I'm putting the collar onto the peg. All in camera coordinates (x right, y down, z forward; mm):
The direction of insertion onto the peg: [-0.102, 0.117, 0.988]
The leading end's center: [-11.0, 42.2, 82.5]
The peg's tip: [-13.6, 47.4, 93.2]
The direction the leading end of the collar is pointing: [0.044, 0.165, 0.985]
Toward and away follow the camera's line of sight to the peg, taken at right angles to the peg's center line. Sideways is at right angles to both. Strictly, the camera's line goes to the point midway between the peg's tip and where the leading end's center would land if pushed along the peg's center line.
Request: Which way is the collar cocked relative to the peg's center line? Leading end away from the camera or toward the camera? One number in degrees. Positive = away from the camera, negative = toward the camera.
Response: 2
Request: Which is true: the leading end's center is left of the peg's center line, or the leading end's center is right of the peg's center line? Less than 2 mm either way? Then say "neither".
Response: neither
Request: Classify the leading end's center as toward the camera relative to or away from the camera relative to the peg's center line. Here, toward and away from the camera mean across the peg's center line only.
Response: Toward
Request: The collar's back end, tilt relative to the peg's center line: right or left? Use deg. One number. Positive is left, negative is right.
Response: 9
